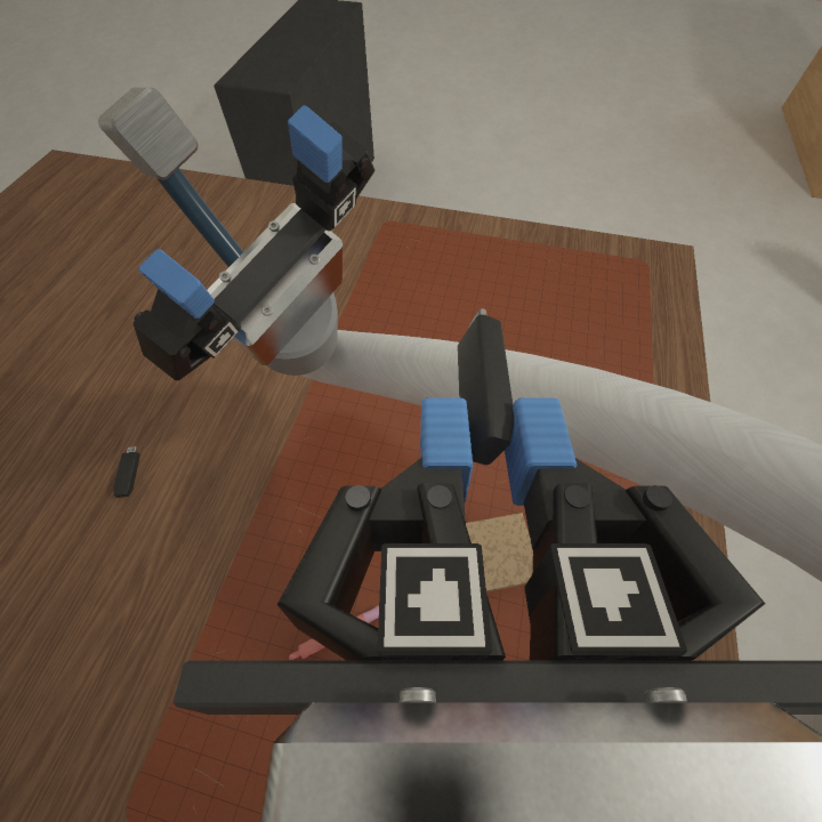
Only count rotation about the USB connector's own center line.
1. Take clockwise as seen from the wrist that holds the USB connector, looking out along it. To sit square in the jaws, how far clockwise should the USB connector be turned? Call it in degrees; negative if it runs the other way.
-22.6

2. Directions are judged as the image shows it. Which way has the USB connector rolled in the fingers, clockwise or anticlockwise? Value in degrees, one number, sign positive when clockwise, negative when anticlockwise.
22.6
